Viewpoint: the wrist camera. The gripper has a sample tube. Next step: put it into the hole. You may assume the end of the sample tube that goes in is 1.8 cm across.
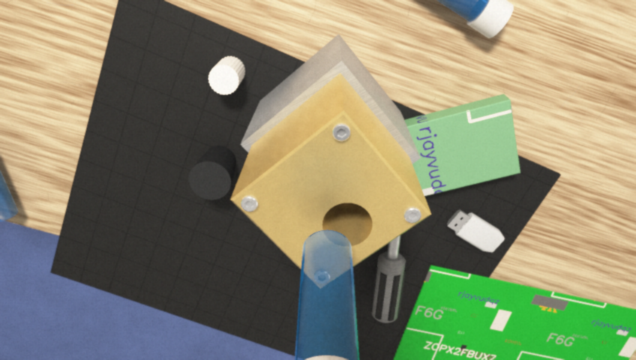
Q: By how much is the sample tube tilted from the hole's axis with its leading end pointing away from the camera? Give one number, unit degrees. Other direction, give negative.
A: -5

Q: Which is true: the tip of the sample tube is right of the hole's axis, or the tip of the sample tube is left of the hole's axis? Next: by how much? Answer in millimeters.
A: 7.9 mm left

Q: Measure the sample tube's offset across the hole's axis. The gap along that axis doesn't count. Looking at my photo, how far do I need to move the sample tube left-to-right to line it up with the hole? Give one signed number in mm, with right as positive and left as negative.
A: +7.9 mm

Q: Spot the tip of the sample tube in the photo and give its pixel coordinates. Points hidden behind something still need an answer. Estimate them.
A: [327, 248]

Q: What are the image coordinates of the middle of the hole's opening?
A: [347, 225]

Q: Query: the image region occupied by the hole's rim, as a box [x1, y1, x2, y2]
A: [322, 202, 372, 246]

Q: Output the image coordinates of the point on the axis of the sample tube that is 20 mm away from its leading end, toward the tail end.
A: [327, 285]

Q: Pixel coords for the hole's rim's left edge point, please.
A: [322, 225]

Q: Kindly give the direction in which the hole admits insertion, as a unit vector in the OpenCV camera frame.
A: [0.02, -0.42, 0.91]

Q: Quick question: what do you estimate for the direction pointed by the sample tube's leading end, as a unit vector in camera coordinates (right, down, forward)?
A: [0.02, -0.50, 0.86]

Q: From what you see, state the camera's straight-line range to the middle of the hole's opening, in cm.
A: 20.2 cm

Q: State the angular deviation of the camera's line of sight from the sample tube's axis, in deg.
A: 38

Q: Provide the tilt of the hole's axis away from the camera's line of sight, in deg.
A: 30

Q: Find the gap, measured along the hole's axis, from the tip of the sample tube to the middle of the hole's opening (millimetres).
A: 17.2

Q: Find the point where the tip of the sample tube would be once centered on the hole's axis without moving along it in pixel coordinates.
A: [348, 248]

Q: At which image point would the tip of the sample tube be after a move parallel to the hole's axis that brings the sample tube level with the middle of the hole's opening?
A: [327, 224]
